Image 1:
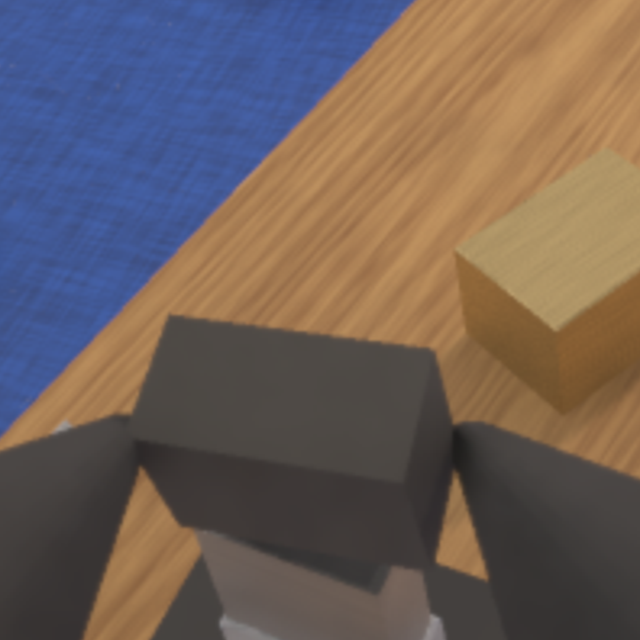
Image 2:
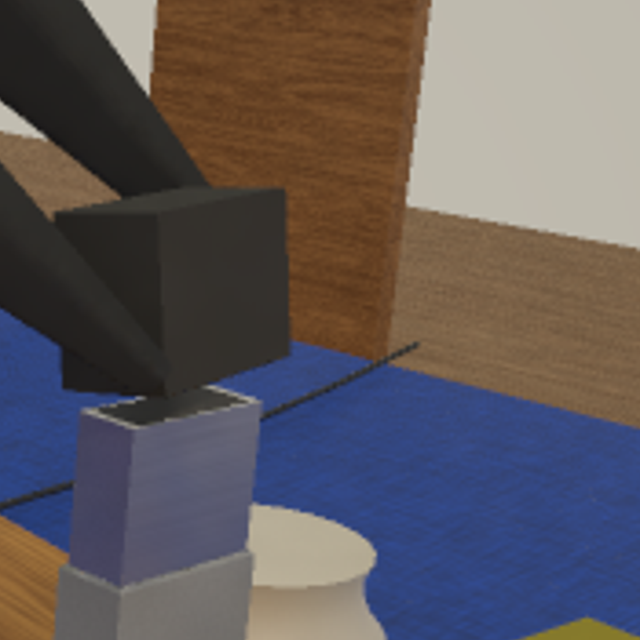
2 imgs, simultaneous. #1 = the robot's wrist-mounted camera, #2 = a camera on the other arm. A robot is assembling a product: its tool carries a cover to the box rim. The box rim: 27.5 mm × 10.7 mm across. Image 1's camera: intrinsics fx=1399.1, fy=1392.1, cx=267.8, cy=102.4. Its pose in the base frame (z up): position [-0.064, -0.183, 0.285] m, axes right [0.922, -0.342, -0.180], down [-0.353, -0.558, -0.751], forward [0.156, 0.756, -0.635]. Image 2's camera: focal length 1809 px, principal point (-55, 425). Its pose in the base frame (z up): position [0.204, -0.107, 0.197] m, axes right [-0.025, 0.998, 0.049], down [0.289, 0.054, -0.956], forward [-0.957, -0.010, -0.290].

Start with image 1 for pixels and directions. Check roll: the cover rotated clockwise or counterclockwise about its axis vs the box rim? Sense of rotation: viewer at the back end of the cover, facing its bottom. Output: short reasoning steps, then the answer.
Across its bottom, its midline runs from (199, 467) to (447, 509)
Matched to the box rim, that would run from (207, 447) to (440, 531)
So it's rolled about 10° counterclockwise
Answer: Counterclockwise
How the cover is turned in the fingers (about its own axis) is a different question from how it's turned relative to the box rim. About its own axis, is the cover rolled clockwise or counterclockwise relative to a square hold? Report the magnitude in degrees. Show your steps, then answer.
Across its bottom, its midline runs from (199, 467) to (447, 509)
Square in the fingers, that would run from (193, 497) to (449, 478)
So it's rolled about 14° clockwise
Answer: Clockwise, 14°
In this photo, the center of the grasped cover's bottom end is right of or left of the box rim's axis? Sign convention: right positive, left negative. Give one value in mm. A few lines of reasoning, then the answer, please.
Bottom at (319, 488), box rim at (300, 526)
Gap along the axis ≈ 5.9 mm
Pushed straight on, it lands at (326, 513)
Its miss has a component of 28.3 px right
Scale that way ≈ 7.59 px/mm
Offset = 28.3 / 7.59 = 3.7 mm
Answer: 3.7
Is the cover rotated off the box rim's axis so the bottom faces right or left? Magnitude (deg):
Right, 4°
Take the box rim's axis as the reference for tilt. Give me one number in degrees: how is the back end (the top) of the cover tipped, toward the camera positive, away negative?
+7°
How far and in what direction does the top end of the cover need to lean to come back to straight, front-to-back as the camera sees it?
7° away from the camera
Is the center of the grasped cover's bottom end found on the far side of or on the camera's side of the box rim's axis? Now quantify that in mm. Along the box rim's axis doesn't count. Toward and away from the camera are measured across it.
Far side, 0.7 mm
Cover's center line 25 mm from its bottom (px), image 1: (278, 393)
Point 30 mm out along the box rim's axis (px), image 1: (258, 385)
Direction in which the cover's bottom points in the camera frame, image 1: [0.22, 0.65, 0.73]
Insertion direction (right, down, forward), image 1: [0.18, 0.75, 0.64]
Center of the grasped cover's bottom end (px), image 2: (179, 373)
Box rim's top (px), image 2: (172, 405)
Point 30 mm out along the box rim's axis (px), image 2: (190, 203)
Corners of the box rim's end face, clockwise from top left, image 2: (79, 410), (207, 384), (262, 401), (133, 429)
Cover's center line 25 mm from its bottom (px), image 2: (172, 199)
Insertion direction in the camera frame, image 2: [-0.05, 0.96, 0.29]
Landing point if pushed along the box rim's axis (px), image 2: (176, 413)
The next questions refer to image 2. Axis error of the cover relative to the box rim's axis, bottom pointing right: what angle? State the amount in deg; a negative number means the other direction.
7
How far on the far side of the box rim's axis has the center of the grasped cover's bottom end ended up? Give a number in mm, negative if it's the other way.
-3.7
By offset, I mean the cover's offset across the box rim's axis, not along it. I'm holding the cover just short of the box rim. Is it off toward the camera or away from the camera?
It's off toward the camera.
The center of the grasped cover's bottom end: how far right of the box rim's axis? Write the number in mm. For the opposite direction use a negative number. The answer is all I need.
0.6
